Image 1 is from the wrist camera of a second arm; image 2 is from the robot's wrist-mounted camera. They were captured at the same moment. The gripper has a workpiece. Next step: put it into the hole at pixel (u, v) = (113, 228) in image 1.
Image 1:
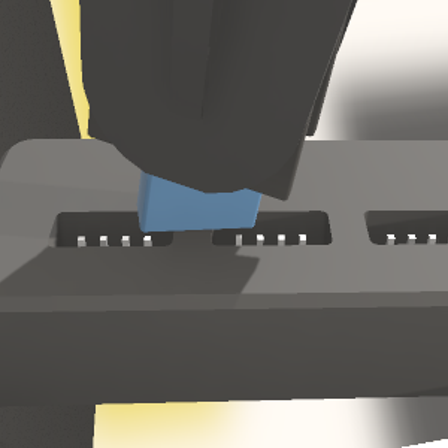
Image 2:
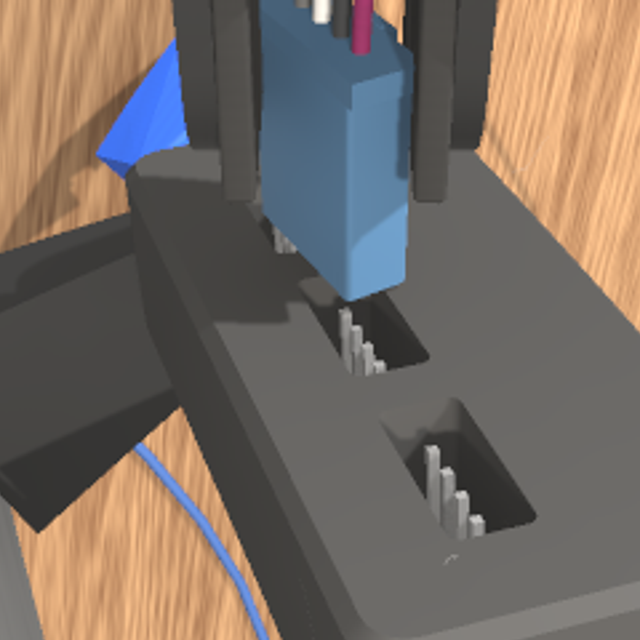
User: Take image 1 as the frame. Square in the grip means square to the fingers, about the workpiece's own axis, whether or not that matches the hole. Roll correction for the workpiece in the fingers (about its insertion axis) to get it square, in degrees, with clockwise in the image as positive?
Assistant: 30.3°
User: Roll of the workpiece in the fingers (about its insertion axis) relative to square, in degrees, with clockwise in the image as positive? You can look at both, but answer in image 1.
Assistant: -30.3°
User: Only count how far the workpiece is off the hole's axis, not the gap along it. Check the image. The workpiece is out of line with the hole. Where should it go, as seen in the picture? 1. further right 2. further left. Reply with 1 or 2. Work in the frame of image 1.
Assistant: 2
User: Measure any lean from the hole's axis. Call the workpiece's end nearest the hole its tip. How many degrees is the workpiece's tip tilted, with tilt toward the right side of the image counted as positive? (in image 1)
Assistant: -8.7°
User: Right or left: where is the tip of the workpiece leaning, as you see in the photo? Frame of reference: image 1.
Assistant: left
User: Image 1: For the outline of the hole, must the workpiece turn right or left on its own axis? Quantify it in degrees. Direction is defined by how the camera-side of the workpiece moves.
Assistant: left, 12.3°
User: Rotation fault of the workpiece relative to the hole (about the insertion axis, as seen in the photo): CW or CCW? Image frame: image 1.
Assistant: CCW
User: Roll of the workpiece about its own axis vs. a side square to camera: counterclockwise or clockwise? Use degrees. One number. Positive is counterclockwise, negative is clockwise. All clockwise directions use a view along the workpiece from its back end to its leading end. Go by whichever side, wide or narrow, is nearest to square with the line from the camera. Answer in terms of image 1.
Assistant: 16.3
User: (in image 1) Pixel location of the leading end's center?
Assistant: [195, 216]
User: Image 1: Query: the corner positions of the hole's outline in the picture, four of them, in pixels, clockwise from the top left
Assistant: [57, 211], [176, 211], [172, 246], [45, 247]
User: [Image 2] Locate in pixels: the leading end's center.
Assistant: [331, 247]
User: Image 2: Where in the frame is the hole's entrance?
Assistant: [288, 209]
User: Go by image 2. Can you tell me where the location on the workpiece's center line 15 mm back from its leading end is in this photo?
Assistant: [331, 76]
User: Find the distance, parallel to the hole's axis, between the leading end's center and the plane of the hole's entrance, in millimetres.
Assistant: 1.1 mm
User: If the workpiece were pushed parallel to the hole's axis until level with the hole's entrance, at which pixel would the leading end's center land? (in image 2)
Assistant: [332, 260]
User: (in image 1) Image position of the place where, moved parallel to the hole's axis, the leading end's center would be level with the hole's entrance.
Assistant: [195, 223]
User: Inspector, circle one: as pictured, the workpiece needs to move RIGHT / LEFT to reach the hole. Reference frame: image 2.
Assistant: Left
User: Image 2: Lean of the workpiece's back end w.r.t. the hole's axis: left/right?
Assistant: right
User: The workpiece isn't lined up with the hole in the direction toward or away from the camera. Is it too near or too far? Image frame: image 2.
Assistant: Too near
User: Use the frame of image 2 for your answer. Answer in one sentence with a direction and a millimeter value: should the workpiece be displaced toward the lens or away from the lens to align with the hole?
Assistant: It should be displaced 8.8 mm away from the lens.
